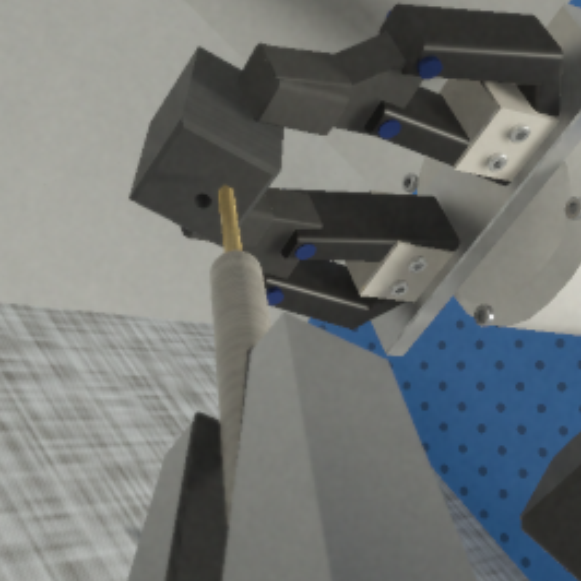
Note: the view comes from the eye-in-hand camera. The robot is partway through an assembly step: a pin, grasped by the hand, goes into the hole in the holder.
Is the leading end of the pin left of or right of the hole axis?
right
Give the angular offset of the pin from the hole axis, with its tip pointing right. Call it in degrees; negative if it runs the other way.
-5
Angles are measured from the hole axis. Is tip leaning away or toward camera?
away
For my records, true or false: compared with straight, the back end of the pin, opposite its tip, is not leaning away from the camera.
True
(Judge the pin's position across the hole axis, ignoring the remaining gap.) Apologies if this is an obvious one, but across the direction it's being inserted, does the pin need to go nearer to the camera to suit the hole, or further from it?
further
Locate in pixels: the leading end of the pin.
(224, 185)
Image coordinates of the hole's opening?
(202, 201)
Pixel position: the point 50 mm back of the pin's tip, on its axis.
(240, 312)
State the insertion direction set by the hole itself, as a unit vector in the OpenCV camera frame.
[0.08, -0.56, 0.82]
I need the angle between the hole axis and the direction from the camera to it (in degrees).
34°
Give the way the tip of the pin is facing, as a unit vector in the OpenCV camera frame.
[-0.05, -0.37, 0.93]
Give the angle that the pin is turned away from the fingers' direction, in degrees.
18°
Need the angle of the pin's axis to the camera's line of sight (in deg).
21°
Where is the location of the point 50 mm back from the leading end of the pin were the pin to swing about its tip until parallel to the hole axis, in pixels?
(196, 375)
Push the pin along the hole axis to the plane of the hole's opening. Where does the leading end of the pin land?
(225, 182)
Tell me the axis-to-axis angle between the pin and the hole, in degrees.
15°
